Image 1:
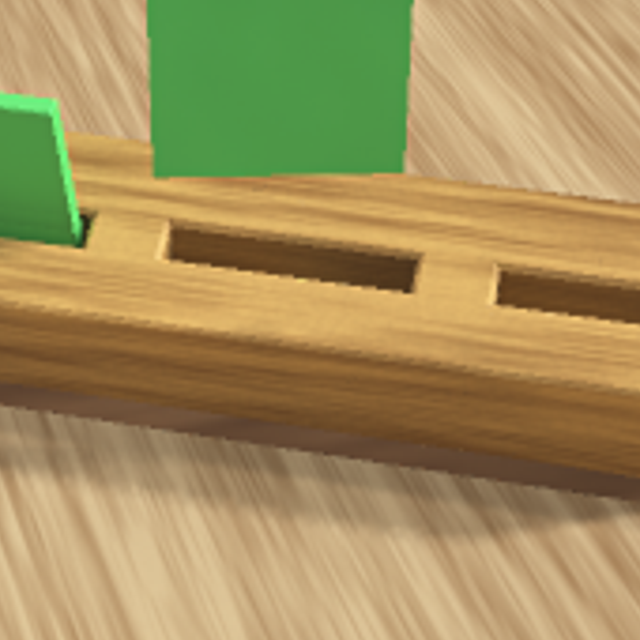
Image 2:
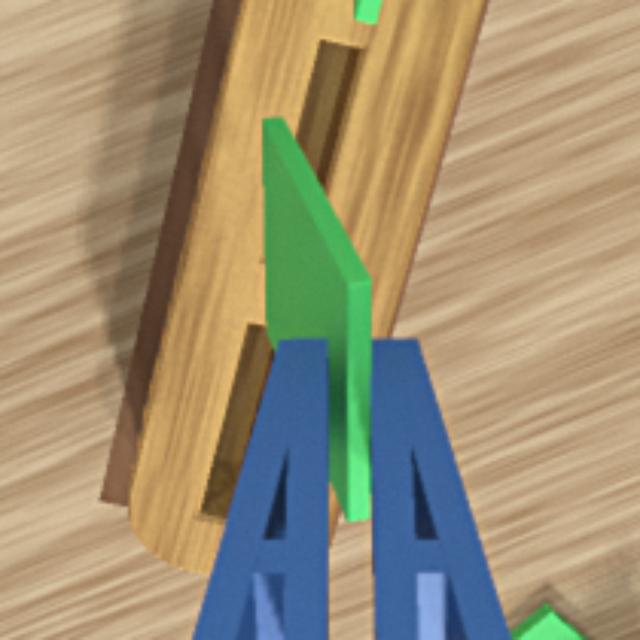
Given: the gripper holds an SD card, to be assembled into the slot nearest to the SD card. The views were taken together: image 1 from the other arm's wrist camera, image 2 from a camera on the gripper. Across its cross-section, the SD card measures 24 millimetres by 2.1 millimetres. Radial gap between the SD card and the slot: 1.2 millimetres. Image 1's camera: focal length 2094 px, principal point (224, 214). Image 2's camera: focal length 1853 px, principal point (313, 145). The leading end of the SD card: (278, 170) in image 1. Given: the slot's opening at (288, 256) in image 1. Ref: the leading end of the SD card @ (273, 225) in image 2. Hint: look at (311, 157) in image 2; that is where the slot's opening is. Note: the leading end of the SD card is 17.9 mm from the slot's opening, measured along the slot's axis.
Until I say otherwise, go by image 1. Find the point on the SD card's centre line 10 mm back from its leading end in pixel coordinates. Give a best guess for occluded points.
(278, 82)
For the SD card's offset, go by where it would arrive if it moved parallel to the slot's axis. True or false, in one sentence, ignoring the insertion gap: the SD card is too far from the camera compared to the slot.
False, it is not too far from the camera.
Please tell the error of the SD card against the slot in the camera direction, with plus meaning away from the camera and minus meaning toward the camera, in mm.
-3 mm
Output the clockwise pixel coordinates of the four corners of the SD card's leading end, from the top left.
(152, 166), (402, 162), (404, 174), (152, 179)
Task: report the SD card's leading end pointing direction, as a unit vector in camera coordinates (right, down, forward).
[0.01, 0.81, 0.59]
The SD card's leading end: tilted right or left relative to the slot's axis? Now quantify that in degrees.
4° left
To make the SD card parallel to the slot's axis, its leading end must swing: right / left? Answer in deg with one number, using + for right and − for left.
4
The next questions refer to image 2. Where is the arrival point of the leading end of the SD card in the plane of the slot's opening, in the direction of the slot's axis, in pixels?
(279, 153)
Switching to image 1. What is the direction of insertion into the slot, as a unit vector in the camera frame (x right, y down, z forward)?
[0.06, 0.63, 0.78]
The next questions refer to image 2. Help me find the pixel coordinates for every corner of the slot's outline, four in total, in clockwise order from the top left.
(320, 40), (361, 50), (303, 267), (264, 259)
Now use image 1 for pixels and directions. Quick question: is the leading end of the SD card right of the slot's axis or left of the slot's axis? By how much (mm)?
0 mm
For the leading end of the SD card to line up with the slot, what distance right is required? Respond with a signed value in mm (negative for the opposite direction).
0
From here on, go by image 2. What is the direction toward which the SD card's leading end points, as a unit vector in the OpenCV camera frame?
[-0.24, -0.43, 0.87]
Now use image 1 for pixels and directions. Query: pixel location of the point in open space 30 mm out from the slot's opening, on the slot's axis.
(275, 57)
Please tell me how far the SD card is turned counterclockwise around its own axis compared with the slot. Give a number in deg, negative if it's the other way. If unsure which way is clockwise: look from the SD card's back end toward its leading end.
14
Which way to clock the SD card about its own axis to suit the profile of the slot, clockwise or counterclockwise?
Clockwise
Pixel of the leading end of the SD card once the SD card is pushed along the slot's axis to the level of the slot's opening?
(285, 283)
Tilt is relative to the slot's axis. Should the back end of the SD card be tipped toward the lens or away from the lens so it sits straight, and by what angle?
Toward the lens, 15°
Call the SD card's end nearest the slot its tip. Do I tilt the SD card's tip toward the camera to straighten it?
No.
